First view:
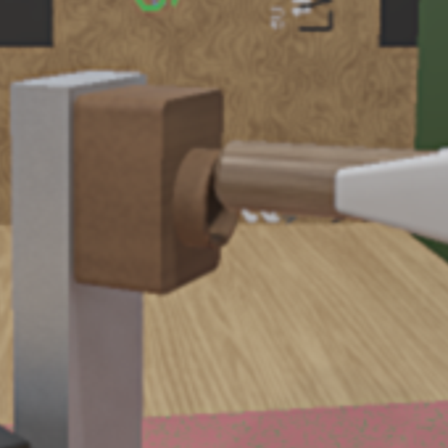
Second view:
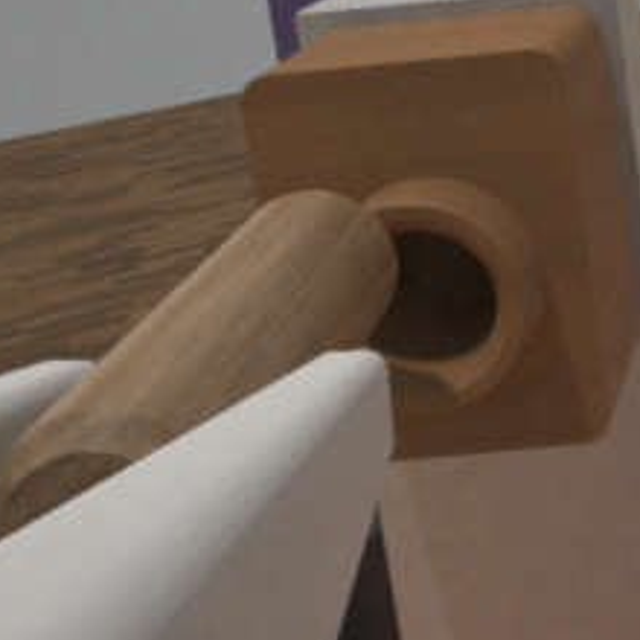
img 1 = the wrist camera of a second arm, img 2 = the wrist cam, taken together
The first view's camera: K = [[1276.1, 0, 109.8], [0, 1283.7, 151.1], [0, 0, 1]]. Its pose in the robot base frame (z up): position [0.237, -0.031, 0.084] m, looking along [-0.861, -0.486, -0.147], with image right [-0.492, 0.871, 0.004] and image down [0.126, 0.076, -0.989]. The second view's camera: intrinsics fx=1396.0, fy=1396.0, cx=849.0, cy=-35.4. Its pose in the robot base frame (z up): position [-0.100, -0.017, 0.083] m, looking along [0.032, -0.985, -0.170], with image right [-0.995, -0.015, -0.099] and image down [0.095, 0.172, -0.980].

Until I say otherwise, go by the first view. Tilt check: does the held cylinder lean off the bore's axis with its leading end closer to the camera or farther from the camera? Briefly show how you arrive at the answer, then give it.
If it were straight, the held cylinder would be seen about 67° from end-on
It's seen about 71° from end-on
Its tail end leans 71 - 67 = 4° farther from the camera, so its leading end points closer to the camera
Final answer: Closer
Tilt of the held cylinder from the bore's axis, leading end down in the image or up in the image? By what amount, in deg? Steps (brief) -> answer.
Leading end at [223, 174]
20 mm back along its center line: [305, 180]
If it were straight, that would be at [303, 181]
The difference has a component of 2.1 px up in the image
At about 4.34 px/mm, that's 2.1 / 4.34 = 0.5 mm
Its tail end leans asin(0.5 / 20) = 1° that way, so its leading end points down in the image
Final answer: Down, 1°
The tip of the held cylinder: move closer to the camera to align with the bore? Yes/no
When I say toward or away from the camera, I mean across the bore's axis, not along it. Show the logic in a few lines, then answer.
The first view: leading end at [223, 174], bore at [223, 200]
The second view: leading end at [321, 260], bore at [416, 309]
Let g be the gap along the axis, d the offset away from the first view's camera, and s the offset downward in the first view
s ≈ -6.1 mm
In the first view it looks -0.6 mm out along the axis: 0.92 g + 0.39 d = -0.6
In the second view it looks -10.9 mm across the axis (right is positive): 0.85 d + 0.52 s = -10.9
Solving: g = 3.2 mm, d = -9.1 mm
Final answer: No
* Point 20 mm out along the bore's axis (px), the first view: [300, 208]
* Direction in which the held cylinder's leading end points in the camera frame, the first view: [-0.91, -0.05, 0.41]
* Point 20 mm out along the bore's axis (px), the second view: [351, 398]
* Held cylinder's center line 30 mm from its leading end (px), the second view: [214, 390]
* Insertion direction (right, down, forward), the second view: [0.00, -0.17, 0.99]
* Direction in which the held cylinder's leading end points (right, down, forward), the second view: [-0.07, -0.15, 0.99]
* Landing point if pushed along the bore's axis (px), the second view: [333, 248]
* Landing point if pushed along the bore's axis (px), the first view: [211, 173]
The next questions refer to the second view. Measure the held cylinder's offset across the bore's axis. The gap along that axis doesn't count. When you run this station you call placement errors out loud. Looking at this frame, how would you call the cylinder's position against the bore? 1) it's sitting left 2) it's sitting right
1
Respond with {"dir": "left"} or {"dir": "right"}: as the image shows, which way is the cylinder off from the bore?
{"dir": "left"}
